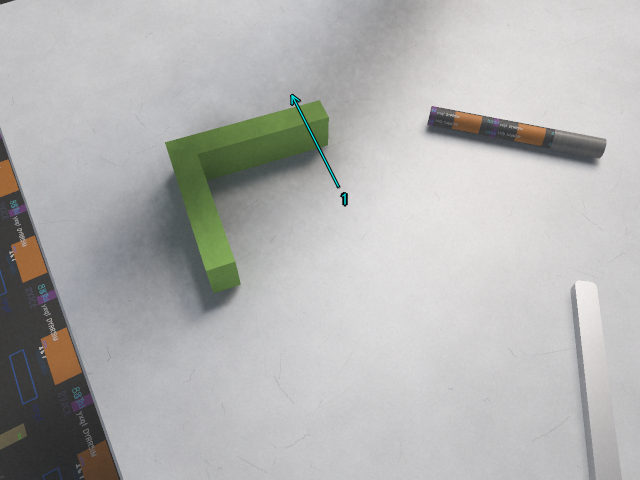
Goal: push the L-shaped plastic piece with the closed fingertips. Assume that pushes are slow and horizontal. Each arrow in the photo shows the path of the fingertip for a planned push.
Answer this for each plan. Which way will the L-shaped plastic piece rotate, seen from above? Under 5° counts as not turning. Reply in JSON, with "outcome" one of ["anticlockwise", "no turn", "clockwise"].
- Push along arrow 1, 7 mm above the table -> {"outcome": "anticlockwise"}
